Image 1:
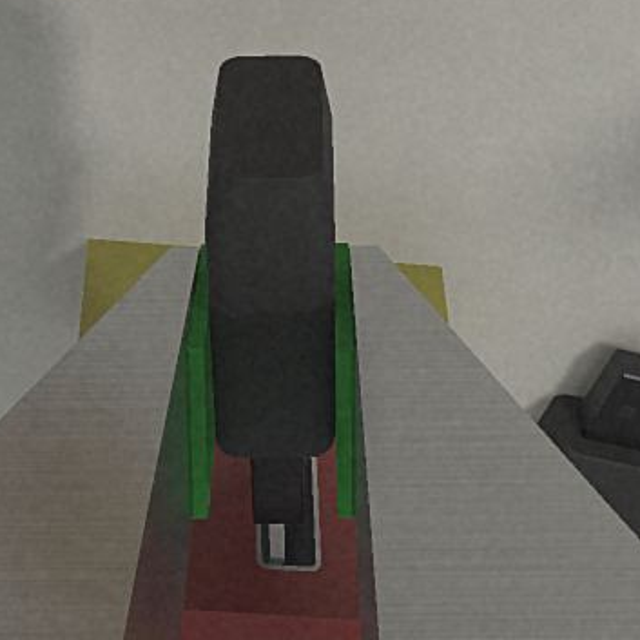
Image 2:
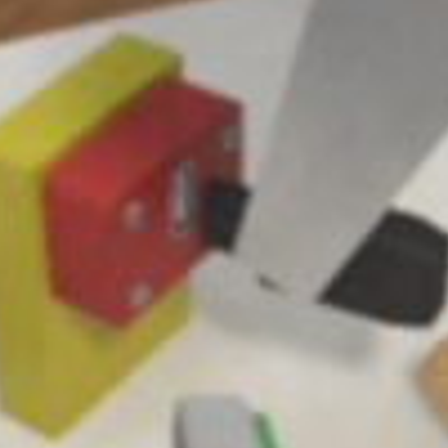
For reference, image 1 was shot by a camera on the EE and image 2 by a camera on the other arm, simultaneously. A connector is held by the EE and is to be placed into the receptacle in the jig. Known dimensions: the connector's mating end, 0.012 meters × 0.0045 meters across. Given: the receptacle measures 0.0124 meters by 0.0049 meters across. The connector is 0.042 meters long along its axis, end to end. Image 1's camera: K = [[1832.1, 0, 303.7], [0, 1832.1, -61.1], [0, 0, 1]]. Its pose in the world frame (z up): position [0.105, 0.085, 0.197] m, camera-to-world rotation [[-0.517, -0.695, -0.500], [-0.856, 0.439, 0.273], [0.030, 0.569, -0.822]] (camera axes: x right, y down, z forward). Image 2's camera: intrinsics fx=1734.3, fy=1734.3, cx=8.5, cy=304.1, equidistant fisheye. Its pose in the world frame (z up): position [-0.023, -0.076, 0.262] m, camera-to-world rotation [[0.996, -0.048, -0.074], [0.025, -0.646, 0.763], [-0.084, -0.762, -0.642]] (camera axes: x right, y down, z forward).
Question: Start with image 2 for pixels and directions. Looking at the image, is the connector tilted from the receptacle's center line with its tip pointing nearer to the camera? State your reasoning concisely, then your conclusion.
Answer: Tip at [204, 210]
30 mm back along its center line: [371, 260]
If it were straight, that would be at [358, 275]
The difference has a component of 7.6 px further from the camera
At about 2.37 px/mm, that's 7.6 / 2.37 = 3.2 mm
Its tail end leans asin(3.2 / 30) = 6° that way, so its tip points nearer to the camera
=> Yes

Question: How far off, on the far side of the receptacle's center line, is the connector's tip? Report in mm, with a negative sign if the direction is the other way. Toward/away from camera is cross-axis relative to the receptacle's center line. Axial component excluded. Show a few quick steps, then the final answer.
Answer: Image 2: tip at [204, 210], receptacle at [182, 200]
Image 1: tip at [278, 471], receptacle at [287, 508]
Let g be the gap along the axis, d the offset away from image 2's camera, and s the offset downward in image 2
s ≈ 0.0 mm
In image 2 it looks 4.0 mm out along the axis: 0.88 g + 0.48 d = 4.0
In image 1 it looks -1.4 mm across the axis (right is positive): -0.84 d + 0.54 s = -1.4
Solving: g = 3.6 mm, d = 1.7 mm
=> +1.7

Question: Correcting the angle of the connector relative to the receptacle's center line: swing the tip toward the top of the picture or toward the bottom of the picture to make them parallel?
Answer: Up
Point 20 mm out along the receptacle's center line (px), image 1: [318, 358]
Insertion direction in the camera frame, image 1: [-0.14, 0.82, 0.56]
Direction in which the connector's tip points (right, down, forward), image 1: [0.01, 0.82, 0.57]
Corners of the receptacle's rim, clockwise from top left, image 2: [172, 178], [190, 163], [191, 223], [174, 237]
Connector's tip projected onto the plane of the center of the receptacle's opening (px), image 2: [187, 203]
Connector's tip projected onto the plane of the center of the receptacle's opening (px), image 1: [273, 497]
